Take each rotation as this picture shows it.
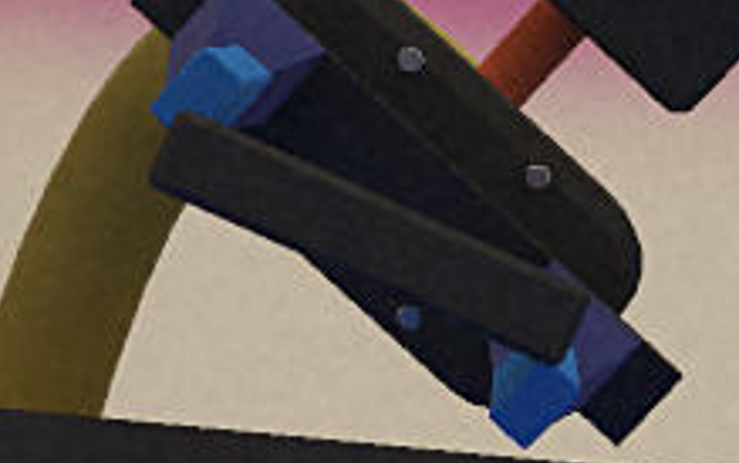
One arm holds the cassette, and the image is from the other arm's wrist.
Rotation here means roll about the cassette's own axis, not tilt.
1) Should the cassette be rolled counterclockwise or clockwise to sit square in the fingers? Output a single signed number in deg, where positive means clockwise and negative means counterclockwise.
18

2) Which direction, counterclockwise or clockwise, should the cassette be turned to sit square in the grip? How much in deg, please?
18 deg clockwise
